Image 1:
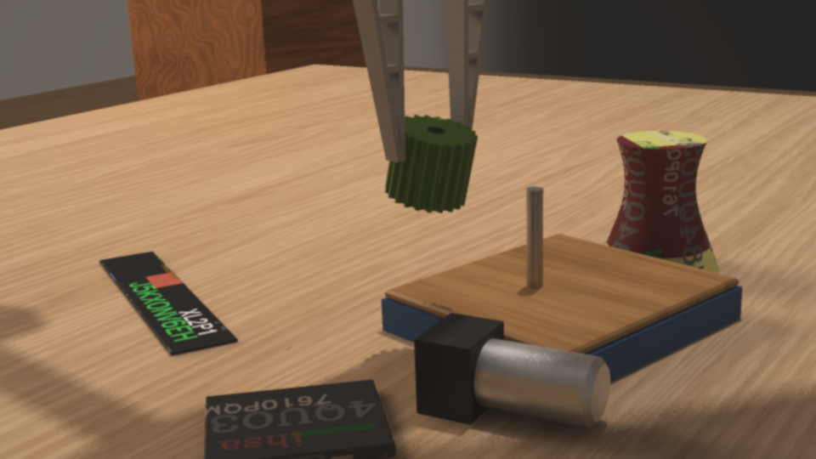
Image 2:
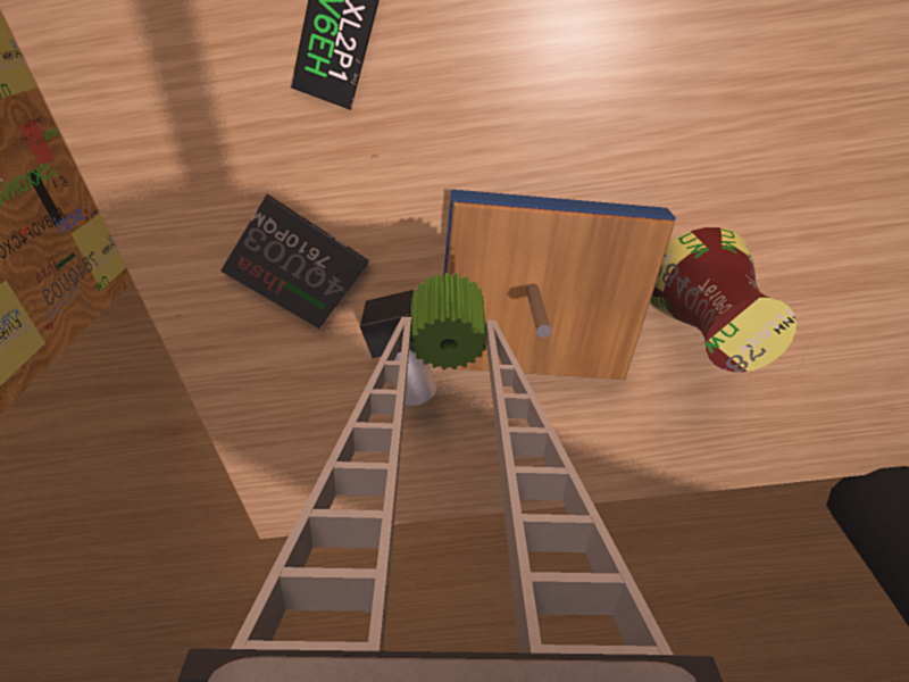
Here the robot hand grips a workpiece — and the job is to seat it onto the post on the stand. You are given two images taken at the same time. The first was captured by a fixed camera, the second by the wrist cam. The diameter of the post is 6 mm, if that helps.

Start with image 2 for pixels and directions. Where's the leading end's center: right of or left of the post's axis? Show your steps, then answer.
Leading end at (447, 300), post at (544, 331)
Gap along the axis ≈ 3.5 mm
Pushed straight on, it lands at (447, 295)
Its miss has a component of 89.8 px left
Scale that way ≈ 2.53 px/mm
Offset = 89.8 / 2.53 = 35.5 mm
Final answer: Left

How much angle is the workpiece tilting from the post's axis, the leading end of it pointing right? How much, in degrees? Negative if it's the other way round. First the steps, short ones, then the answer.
Leading end at (447, 300)
20 mm back along its center line: (448, 337)
If it were straight, that would be at (448, 327)
The difference has a component of 1.9 px left
At about 2.79 px/mm, that's 1.9 / 2.79 = 0.7 mm
Its rear end leans asin(0.7 / 20) = 2° that way, so its leading end points right
Final answer: 2

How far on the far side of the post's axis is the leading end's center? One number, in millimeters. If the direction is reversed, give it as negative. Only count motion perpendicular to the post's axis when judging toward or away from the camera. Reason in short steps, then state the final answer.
Image 2: leading end at (447, 300), post at (544, 331)
Image 1: leading end at (425, 195), post at (534, 188)
Let g be the gap along the axis, d the offset away from image 2's camera, and s the offset to the right in image 2
s ≈ -35.5 mm
In image 2 it looks -21.3 mm out along the axis: 0.55 g + 0.83 d + 0.11 s = -21.3
In image 1 it looks -2.0 mm out along the axis: 0.97 g - 0.11 d + 0.22 s = -2.0
Solving: g = 3.4 mm, d = -23.2 mm
Final answer: -23.2

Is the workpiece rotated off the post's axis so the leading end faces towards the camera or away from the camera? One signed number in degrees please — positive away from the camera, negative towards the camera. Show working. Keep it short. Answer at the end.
If it were straight, the workpiece would be seen about 29° from end-on
It's seen about 43° from end-on
Its rear end leans 43 - 29 = 14° away from the camera, so its leading end points towards the camera
Final answer: -14
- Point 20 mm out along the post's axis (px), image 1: (534, 132)
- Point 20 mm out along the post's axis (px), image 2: (551, 359)
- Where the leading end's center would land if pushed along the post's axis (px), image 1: (425, 205)

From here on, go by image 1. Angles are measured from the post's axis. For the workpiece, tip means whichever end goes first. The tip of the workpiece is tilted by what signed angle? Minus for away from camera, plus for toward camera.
-9°
